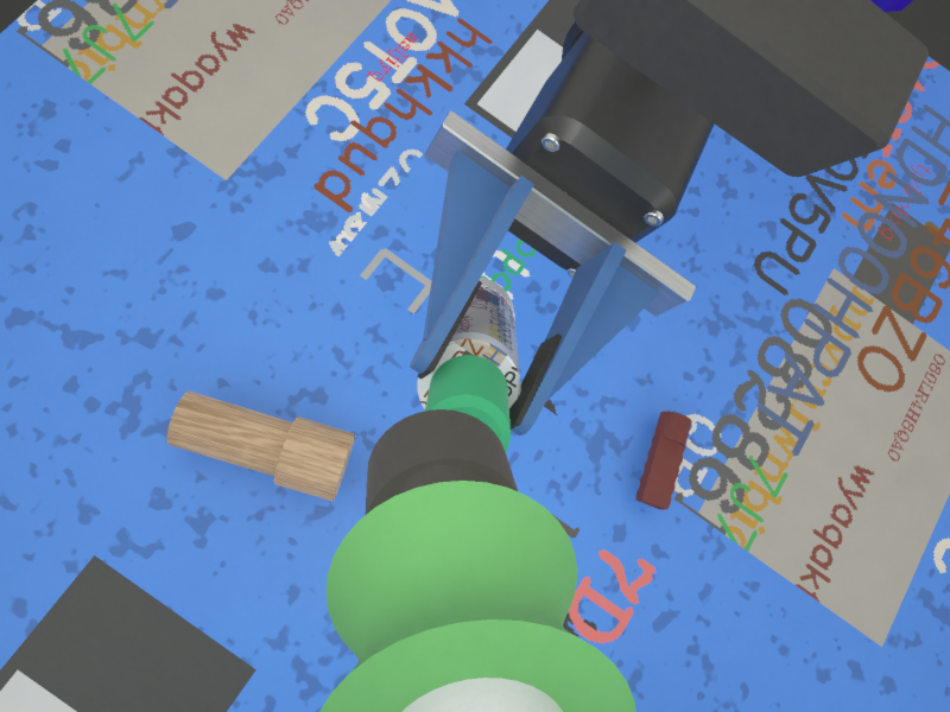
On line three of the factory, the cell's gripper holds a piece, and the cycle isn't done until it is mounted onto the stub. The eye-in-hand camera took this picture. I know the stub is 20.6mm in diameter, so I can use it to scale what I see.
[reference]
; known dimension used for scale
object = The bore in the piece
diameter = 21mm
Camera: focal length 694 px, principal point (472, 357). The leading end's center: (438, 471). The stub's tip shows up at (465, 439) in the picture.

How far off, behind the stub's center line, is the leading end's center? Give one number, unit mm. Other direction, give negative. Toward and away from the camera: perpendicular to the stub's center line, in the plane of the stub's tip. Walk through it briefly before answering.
Leading end at (438, 471), stub at (465, 439)
Gap along the axis ≈ 13.2 mm
Pushed straight on, it lands at (442, 441)
Its miss has a component of 3.9 px away from the viewer
Scale that way ≈ 3.86 px/mm
Offset = 3.9 / 3.86 = 1.0 mm
Final answer: 1.0
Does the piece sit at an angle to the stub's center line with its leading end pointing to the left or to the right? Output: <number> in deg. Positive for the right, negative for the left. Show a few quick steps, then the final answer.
Leading end at (438, 471)
50 mm back along its center line: (463, 653)
If it were straight, that would be at (413, 656)
The difference has a component of 49.0 px to the right
At about 6.95 px/mm, that's 49.0 / 6.95 = 7.1 mm
Its back end leans asin(7.1 / 50) = 8° that way, so its leading end points to the left
Final answer: -8
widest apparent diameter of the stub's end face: 73 px
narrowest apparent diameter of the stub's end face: 64 px
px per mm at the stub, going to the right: 4.4
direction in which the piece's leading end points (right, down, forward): [-0.12, -0.37, 0.92]
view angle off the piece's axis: 32°
